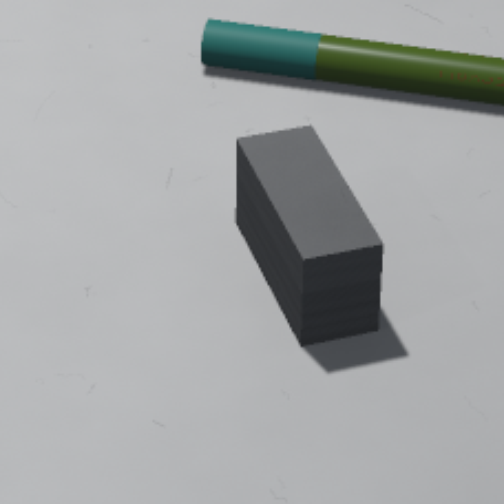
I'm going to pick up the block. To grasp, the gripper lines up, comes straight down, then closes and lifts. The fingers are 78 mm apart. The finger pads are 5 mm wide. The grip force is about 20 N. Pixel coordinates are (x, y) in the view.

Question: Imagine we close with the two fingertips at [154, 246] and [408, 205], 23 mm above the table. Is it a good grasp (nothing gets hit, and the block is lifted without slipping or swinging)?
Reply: Yes.
